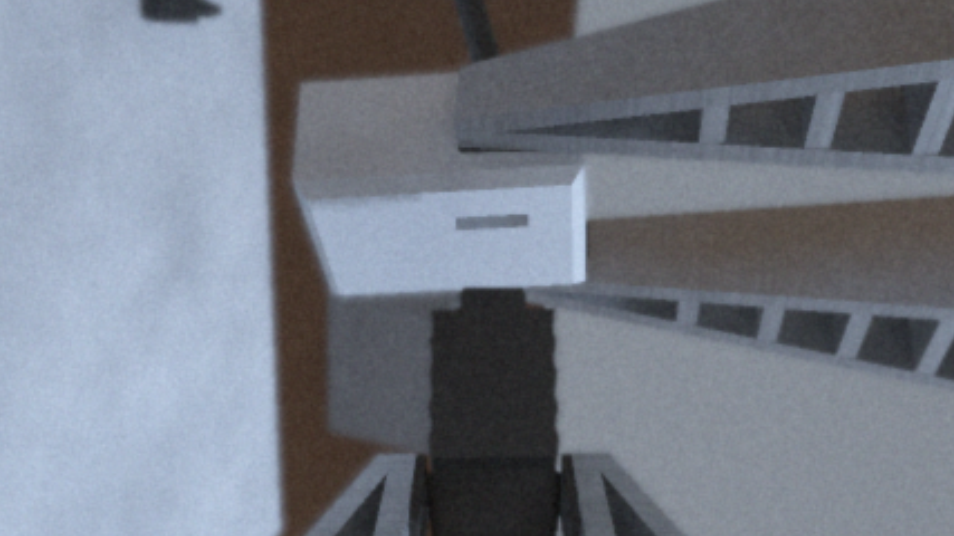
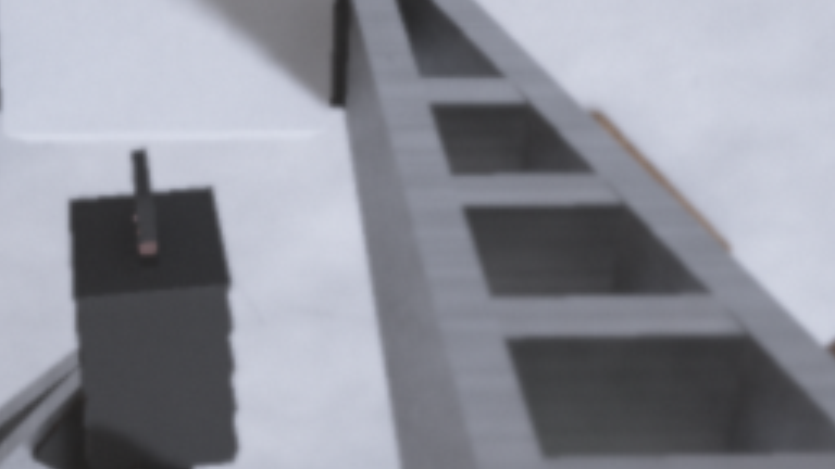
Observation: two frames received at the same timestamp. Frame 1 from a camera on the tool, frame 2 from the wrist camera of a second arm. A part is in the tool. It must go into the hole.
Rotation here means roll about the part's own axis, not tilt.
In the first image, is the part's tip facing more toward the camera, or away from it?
away
